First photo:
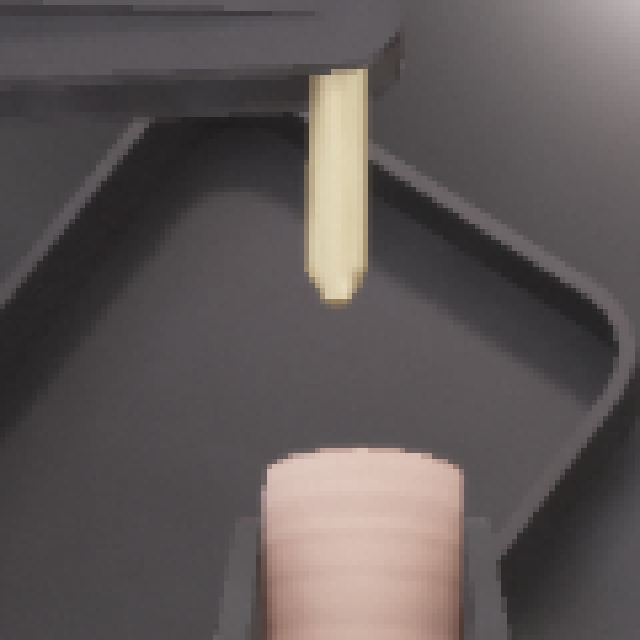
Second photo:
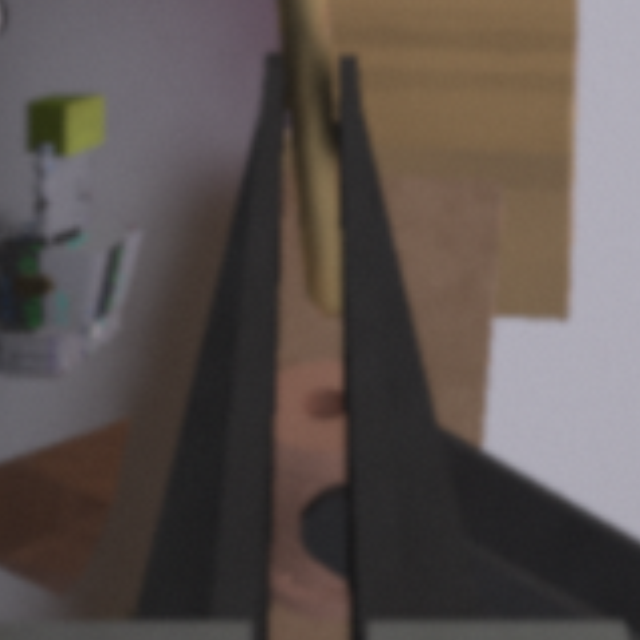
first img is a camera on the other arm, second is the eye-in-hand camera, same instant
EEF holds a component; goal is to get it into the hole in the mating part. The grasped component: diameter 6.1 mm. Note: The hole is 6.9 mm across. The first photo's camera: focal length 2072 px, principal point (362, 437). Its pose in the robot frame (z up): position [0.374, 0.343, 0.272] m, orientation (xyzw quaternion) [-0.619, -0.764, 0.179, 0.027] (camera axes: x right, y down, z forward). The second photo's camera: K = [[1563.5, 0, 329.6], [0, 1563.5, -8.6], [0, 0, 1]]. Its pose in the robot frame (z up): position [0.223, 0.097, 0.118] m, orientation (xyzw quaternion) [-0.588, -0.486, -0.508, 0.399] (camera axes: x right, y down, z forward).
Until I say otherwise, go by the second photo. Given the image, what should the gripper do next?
Swing the component's back end 3 deg right, pivoting on its tip. Move the component 1 mm left and 3 mm away from the camera. Then slide it straight in.
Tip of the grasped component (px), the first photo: (336, 301)
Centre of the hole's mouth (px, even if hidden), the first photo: (364, 476)
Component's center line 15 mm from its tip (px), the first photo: (338, 166)
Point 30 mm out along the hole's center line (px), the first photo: (367, 191)
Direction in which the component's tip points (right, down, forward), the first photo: [-0.01, 0.94, -0.34]
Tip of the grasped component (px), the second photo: (330, 312)
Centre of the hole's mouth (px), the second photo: (325, 404)
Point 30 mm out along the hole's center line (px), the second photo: (320, 222)
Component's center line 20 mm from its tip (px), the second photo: (318, 185)
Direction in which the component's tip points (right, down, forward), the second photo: [0.08, 0.90, 0.42]
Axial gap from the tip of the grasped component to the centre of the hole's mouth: 18 mm
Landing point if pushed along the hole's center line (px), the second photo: (333, 417)
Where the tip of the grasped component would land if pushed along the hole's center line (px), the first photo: (333, 473)
